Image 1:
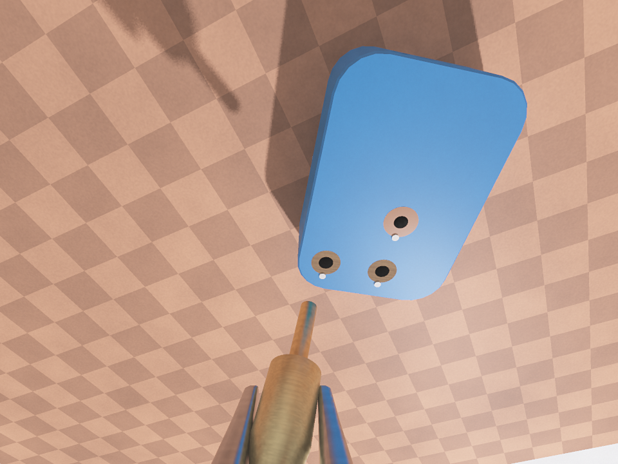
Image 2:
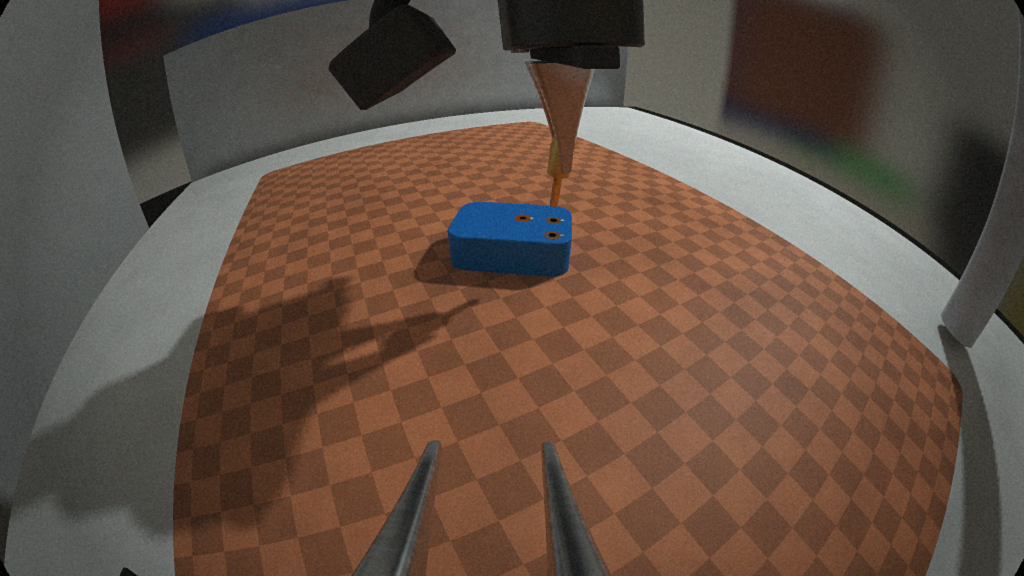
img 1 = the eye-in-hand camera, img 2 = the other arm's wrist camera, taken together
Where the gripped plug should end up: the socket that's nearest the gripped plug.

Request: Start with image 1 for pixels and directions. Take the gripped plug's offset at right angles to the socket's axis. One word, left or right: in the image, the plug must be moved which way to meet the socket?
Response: right
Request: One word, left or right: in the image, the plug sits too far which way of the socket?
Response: left
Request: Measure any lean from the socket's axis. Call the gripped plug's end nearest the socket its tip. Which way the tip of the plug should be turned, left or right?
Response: It should be turned to the left.
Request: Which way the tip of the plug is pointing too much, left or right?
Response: It points too much to the right.
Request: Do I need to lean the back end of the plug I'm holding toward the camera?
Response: Yes.
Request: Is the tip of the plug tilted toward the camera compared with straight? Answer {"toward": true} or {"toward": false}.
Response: {"toward": true}
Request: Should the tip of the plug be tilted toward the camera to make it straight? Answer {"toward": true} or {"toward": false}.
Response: {"toward": false}
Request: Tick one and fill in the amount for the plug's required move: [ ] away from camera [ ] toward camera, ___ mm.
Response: Away from camera, 1.4 mm
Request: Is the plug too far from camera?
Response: No
